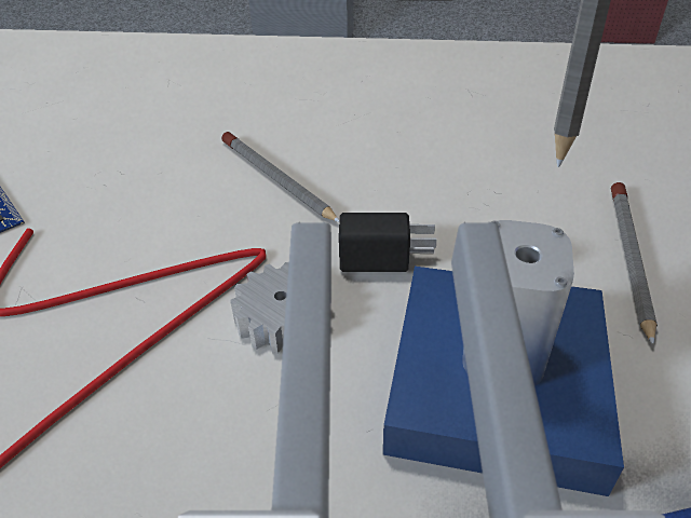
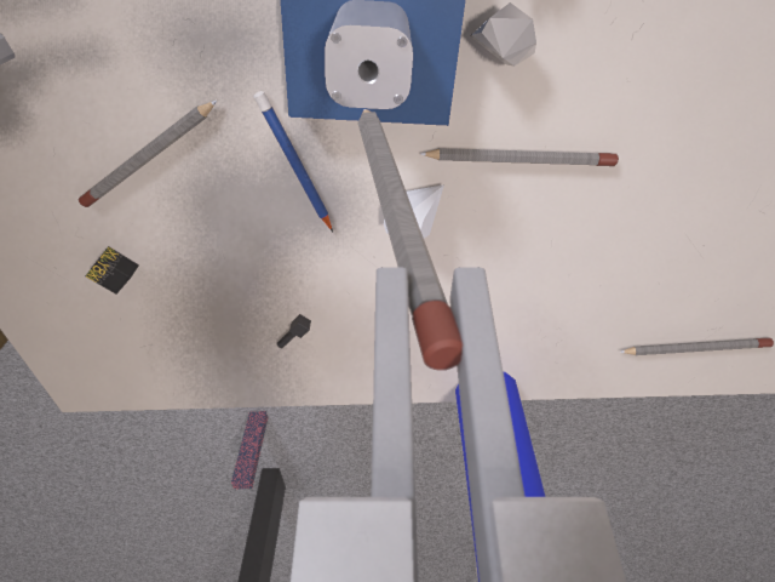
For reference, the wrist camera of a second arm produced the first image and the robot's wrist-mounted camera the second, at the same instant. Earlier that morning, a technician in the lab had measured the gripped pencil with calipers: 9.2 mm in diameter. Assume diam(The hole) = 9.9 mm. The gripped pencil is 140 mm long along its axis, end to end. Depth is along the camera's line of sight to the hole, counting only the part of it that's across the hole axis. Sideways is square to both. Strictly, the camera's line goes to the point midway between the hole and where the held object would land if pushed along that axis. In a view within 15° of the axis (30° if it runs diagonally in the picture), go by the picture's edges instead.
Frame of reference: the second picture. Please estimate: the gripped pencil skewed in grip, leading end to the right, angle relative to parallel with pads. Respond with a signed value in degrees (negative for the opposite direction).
-9

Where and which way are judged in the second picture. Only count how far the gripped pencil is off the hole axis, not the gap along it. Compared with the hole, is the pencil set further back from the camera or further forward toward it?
Further back

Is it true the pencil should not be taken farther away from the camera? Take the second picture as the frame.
Yes

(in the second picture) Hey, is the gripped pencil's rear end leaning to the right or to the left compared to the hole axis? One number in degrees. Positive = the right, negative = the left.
9
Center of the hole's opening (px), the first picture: [528, 253]
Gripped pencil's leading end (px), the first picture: [558, 166]
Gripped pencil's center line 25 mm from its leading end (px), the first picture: [573, 99]
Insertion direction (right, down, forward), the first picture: [0.03, 0.75, 0.66]
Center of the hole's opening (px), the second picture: [368, 71]
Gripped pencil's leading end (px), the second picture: [365, 110]
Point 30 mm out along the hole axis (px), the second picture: [366, 91]
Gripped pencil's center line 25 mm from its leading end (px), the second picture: [372, 134]
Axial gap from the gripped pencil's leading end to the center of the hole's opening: 43.0 mm
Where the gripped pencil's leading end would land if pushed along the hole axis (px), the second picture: [368, 78]
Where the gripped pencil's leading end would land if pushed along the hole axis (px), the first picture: [536, 254]

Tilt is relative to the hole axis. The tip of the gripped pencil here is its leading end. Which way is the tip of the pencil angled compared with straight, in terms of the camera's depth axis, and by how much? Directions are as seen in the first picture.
Toward the camera, 9°

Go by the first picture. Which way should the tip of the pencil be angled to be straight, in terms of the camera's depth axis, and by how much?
Away from the camera, 9°
